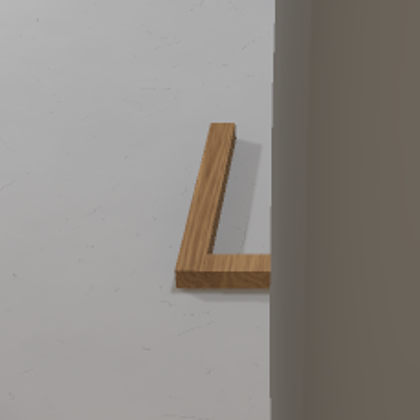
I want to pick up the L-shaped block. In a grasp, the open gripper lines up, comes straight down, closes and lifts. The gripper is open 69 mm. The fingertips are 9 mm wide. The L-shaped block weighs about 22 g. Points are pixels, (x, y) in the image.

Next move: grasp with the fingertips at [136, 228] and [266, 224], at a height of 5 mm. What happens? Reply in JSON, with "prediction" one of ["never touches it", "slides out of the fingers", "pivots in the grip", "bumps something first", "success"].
{"prediction": "success"}
